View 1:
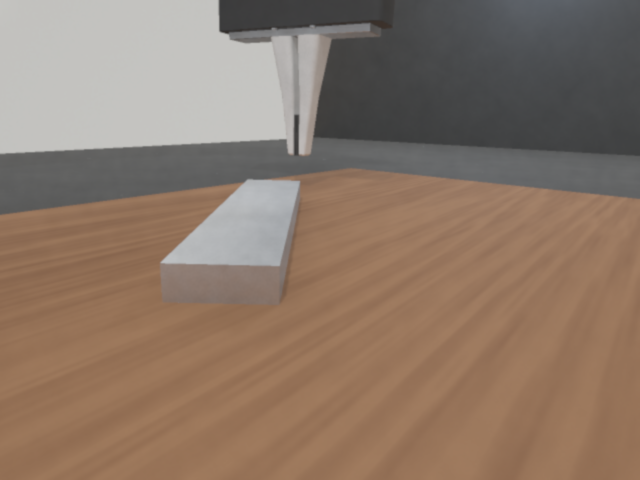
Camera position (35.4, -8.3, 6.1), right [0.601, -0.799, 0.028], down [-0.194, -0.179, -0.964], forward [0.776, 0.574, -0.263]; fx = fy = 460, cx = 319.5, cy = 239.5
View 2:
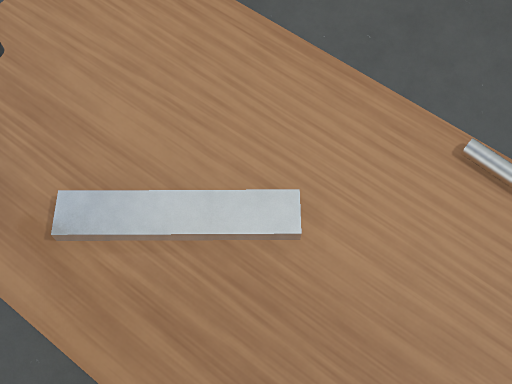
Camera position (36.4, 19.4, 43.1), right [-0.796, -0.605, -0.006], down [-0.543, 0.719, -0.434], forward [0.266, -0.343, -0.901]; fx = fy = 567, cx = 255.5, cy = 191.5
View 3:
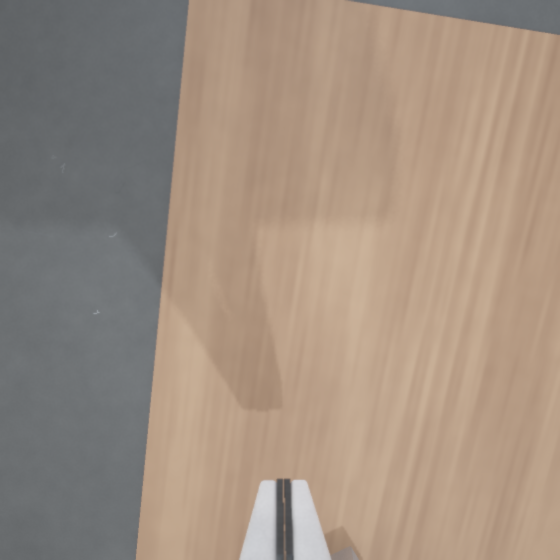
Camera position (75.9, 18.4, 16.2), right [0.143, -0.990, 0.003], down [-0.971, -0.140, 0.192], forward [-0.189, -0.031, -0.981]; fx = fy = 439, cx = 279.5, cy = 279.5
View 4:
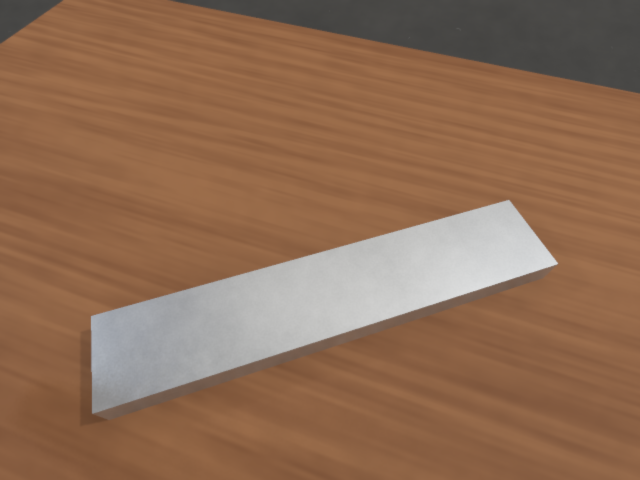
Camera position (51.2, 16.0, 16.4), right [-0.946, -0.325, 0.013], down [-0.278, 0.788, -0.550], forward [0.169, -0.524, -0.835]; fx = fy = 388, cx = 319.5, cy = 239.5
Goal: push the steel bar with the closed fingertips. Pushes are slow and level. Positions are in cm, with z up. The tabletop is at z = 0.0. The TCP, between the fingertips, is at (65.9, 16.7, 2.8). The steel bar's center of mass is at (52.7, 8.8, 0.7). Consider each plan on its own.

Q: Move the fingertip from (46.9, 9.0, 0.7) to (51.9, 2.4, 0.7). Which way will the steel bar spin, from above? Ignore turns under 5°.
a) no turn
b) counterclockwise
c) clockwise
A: b

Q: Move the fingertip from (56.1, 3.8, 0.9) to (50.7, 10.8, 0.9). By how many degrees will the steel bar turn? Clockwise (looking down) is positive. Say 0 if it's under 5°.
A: 28

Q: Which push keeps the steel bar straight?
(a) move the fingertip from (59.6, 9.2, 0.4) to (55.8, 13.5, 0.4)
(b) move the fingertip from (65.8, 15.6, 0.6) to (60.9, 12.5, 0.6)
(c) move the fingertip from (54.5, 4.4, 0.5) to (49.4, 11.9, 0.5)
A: (b)

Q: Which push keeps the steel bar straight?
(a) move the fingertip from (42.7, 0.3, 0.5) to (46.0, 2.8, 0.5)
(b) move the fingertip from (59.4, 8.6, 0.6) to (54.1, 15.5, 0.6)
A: (a)

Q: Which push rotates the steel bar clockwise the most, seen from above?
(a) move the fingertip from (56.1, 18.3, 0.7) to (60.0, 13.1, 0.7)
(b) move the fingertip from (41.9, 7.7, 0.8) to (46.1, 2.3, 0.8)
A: (a)

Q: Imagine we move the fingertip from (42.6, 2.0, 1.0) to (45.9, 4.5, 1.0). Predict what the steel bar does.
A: It slides along with almost no turn.

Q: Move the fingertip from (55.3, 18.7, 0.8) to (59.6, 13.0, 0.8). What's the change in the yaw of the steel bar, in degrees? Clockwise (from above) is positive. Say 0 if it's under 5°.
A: 16

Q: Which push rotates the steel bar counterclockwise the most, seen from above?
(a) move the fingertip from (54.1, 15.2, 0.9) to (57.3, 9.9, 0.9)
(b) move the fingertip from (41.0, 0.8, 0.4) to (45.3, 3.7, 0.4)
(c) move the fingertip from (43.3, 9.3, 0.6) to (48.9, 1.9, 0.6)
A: (c)

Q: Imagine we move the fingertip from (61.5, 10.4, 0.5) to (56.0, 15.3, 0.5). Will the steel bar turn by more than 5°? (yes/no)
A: yes
